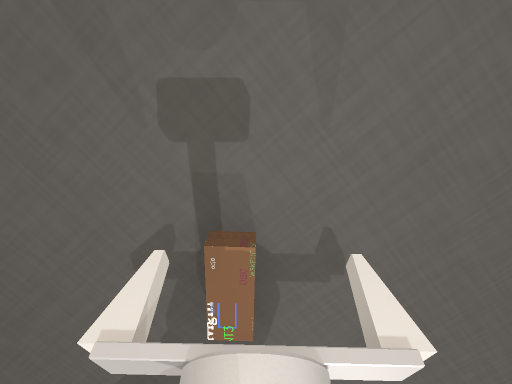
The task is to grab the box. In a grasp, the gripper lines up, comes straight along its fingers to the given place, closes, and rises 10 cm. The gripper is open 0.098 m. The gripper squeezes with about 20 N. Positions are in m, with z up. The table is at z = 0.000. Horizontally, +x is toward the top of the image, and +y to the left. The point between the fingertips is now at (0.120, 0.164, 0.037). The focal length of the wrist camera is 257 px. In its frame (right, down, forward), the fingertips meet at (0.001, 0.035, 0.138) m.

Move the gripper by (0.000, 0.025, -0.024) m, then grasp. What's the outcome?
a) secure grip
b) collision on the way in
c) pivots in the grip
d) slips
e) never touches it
a

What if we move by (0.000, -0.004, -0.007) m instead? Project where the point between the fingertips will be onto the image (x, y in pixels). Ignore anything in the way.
(265, 251)

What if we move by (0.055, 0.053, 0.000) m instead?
(146, 155)

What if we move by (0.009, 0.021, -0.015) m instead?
(221, 230)
